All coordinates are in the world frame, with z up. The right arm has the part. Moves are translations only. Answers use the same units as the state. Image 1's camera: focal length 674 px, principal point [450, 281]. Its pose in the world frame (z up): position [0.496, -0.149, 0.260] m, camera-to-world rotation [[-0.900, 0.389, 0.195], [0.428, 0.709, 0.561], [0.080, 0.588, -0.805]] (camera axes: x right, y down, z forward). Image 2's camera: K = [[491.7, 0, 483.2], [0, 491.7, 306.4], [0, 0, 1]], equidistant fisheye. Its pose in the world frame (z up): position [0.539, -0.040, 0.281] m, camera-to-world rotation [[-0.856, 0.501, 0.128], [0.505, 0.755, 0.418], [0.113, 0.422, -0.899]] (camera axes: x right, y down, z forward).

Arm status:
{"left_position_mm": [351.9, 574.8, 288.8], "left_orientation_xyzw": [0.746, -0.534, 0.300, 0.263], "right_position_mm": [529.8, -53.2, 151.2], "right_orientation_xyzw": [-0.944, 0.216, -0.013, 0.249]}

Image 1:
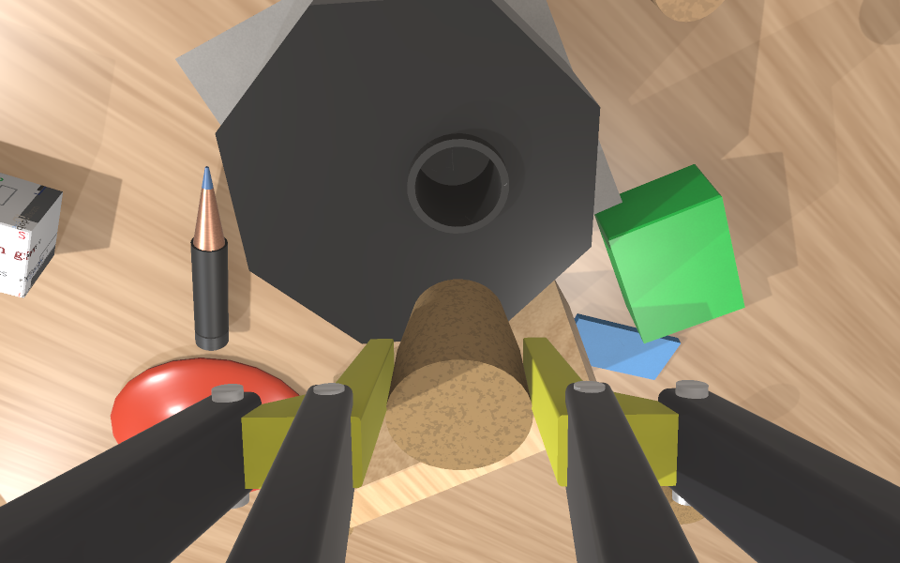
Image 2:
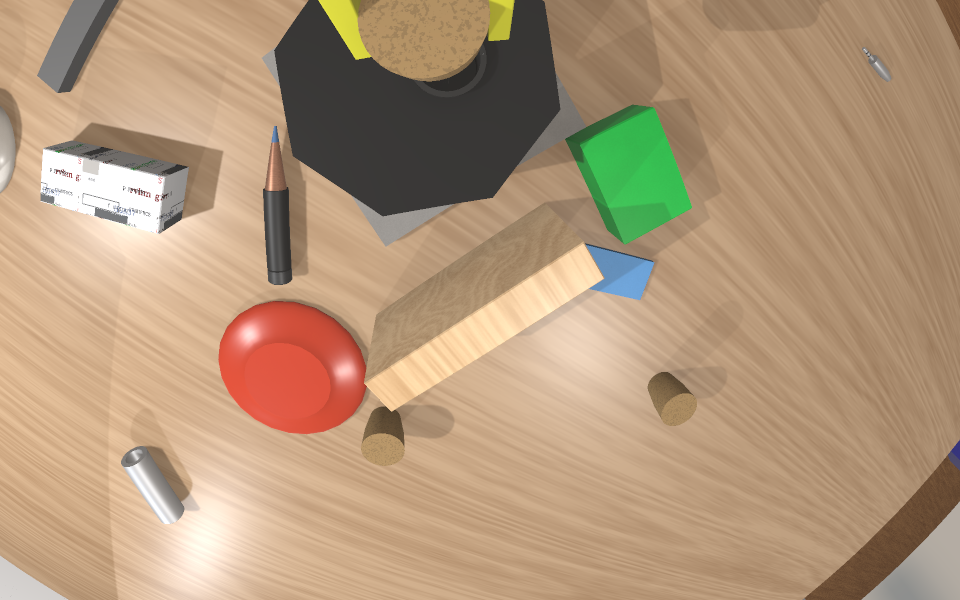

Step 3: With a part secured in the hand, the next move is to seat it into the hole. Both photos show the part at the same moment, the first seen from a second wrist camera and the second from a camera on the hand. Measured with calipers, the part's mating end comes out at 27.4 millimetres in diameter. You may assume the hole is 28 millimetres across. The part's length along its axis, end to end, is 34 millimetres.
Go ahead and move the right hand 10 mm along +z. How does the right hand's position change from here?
[0.0, 0.0, 10.0]
